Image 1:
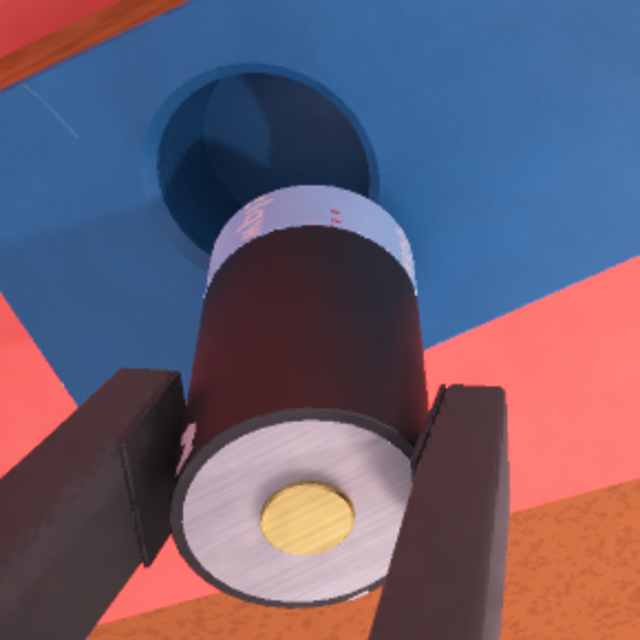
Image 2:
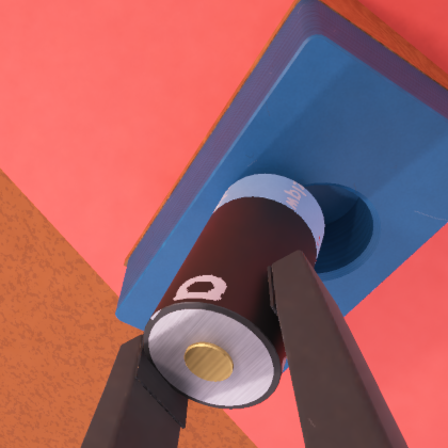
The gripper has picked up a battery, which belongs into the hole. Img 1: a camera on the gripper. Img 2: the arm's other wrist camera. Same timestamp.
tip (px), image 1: [314, 271]
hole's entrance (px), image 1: [261, 178]
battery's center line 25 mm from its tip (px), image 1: [312, 354]
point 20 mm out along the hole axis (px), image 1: [228, 213]
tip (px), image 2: [270, 222]
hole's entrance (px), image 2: [317, 235]
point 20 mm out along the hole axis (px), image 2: [323, 277]
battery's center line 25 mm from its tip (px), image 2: [249, 269]
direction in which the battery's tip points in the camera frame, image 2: [0.30, -0.59, 0.75]
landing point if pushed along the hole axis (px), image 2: [270, 214]
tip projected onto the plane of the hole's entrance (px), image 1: [319, 263]
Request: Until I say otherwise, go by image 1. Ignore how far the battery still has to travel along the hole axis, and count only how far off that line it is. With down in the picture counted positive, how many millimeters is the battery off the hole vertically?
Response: 15.2 mm
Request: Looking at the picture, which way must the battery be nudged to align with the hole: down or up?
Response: Up
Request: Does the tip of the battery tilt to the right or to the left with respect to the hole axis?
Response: left
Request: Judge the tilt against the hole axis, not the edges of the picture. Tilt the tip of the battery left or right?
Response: Right
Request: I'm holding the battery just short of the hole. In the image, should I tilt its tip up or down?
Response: Down
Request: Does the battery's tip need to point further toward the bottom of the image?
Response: Yes
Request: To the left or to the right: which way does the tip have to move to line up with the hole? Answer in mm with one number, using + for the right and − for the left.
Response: -8.3
